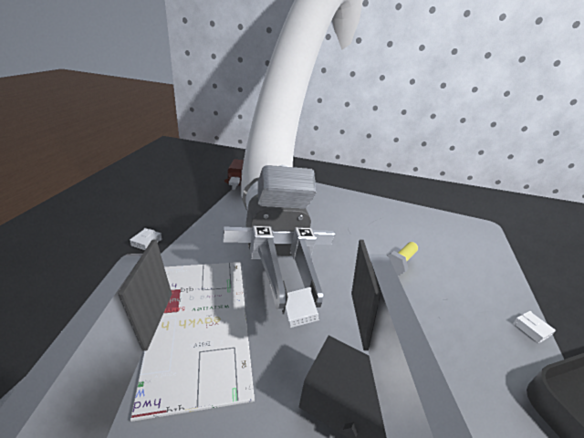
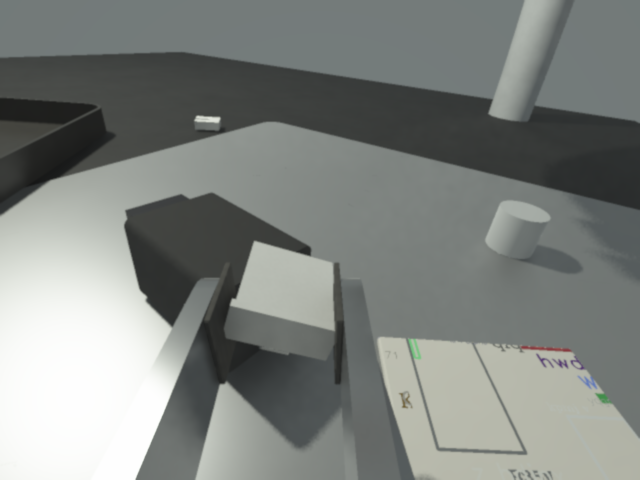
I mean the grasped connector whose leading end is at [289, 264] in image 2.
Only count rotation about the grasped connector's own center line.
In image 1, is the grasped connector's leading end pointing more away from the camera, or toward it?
Toward
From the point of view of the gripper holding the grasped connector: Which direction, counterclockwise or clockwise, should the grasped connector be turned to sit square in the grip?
Counterclockwise
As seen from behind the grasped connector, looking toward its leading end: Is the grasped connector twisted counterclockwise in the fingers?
No
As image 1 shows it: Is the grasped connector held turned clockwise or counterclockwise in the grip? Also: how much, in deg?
Counterclockwise, 19 degrees
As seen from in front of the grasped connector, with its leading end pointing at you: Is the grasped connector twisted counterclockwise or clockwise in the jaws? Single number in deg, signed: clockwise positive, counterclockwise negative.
-19
